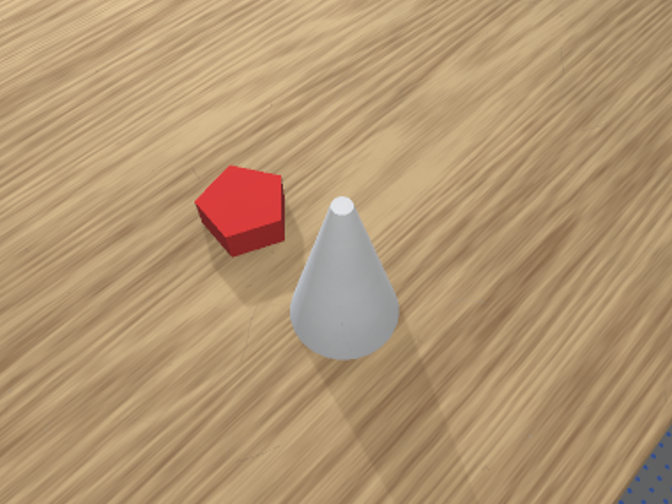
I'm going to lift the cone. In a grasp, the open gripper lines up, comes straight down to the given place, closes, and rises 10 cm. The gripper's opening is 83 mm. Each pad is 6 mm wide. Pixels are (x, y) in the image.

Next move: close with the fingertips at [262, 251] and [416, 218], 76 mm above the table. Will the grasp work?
Yes
